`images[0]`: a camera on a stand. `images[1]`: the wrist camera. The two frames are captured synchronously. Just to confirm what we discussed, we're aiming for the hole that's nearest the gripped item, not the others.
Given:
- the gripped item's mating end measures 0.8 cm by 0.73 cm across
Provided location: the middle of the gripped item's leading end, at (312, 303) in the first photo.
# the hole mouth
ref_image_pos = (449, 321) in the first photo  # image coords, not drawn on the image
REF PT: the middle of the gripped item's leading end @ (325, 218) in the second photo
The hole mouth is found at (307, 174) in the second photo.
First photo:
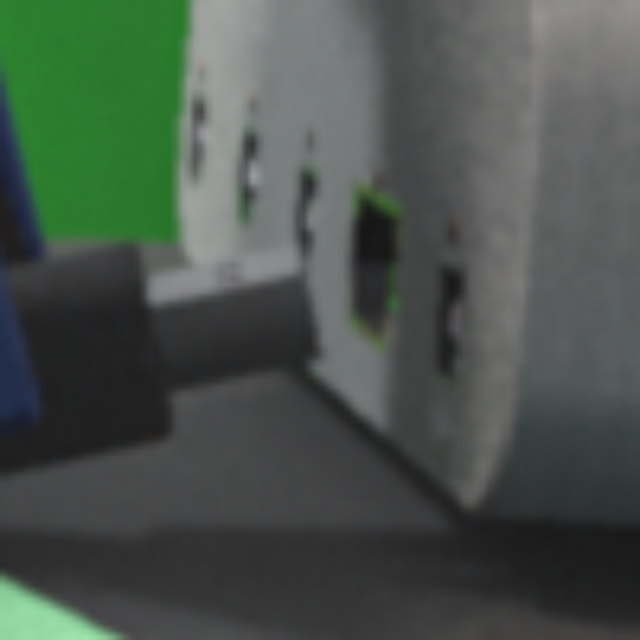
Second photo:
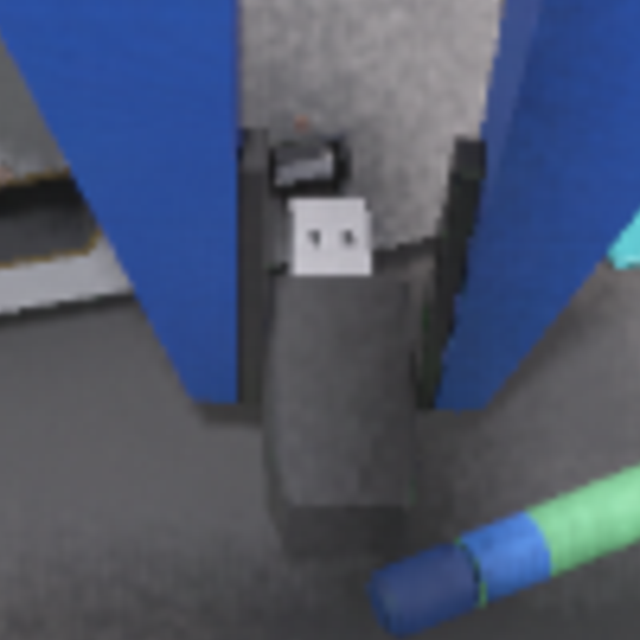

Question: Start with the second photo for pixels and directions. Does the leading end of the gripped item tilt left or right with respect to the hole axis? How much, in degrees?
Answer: 11° right
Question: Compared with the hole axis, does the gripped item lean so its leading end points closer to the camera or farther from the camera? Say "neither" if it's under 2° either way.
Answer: Closer
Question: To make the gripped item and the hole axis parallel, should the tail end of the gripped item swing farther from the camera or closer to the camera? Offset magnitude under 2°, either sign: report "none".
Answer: Closer
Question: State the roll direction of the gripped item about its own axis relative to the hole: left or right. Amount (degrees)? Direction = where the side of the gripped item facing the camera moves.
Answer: 8° right
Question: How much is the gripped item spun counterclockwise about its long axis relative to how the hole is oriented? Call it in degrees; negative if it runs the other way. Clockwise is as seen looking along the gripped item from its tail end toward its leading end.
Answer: -8
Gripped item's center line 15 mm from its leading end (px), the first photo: (116, 346)
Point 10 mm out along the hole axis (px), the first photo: (318, 313)
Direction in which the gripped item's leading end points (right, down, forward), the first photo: [0.98, -0.22, 0.00]
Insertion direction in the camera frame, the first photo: [0.99, 0.08, 0.15]
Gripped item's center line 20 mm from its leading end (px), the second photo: (335, 368)
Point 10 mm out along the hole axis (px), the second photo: (322, 221)
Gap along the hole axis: 10.6 mm
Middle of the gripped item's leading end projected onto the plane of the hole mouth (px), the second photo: (310, 168)
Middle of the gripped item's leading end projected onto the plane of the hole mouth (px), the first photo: (451, 312)
